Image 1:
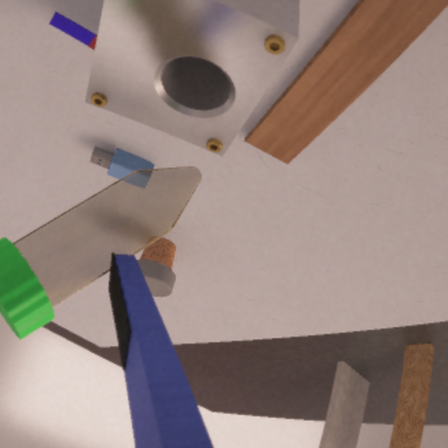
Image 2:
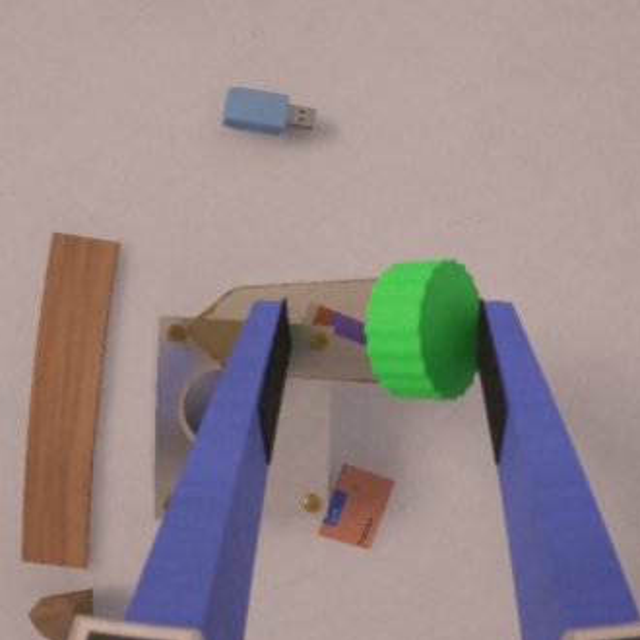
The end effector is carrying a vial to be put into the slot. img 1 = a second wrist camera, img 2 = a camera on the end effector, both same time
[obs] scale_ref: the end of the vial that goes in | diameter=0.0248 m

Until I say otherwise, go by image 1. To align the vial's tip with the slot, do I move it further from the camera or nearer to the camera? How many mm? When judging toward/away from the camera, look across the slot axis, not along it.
26 mm nearer
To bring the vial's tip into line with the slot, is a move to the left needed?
Yes
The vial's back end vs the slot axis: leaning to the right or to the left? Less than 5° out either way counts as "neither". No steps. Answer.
Left
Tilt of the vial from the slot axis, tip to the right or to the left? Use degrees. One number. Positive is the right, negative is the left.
+34
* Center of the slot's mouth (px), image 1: (194, 88)
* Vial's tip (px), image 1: (196, 173)
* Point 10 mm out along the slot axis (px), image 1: (188, 107)
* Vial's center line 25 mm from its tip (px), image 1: (145, 205)
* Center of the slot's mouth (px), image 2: (222, 408)
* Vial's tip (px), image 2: (192, 331)
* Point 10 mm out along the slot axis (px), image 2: (227, 412)
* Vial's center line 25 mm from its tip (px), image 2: (251, 331)
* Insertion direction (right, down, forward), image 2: [-0.38, 0.03, 0.92]
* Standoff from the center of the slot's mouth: 17 mm
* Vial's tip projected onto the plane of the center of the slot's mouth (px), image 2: (187, 331)
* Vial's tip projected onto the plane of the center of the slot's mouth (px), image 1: (205, 141)
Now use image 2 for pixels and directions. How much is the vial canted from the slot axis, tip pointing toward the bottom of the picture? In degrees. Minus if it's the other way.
0
